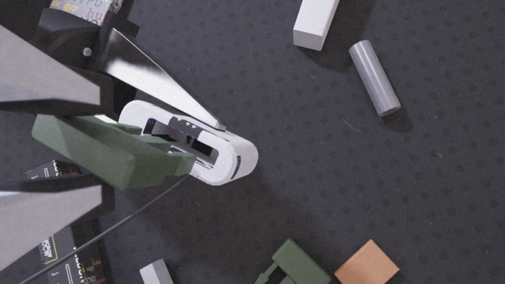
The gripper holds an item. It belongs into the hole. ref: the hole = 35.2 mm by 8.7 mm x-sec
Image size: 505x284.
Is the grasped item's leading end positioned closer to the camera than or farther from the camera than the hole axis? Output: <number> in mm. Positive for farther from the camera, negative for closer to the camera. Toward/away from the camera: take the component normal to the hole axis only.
4.0

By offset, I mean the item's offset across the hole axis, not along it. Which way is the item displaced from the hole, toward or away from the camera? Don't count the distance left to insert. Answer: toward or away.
away

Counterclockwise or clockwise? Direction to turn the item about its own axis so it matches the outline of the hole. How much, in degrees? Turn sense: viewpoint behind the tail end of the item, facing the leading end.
1 degree clockwise

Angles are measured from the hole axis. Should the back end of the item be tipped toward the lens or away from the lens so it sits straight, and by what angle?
Toward the lens, 4°

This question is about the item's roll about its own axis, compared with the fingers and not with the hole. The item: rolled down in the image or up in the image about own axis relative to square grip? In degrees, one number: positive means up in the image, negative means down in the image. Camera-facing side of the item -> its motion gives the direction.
-24

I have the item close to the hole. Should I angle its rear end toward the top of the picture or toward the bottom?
Bottom

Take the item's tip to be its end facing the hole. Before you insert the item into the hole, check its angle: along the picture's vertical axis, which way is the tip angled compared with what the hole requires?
Down

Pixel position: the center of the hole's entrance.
(179, 142)

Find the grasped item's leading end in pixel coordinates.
(162, 148)

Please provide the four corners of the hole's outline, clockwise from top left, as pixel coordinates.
(149, 116), (220, 151), (211, 170), (141, 134)

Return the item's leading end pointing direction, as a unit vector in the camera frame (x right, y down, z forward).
[0.32, 0.04, 0.95]

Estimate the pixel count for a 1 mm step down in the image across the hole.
2.4

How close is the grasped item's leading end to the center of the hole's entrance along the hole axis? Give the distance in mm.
6.7 mm

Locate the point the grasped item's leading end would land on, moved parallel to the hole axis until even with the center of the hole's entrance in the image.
(171, 148)

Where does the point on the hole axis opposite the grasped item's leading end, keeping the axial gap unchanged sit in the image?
(171, 142)

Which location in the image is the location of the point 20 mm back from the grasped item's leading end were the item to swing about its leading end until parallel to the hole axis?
(131, 150)
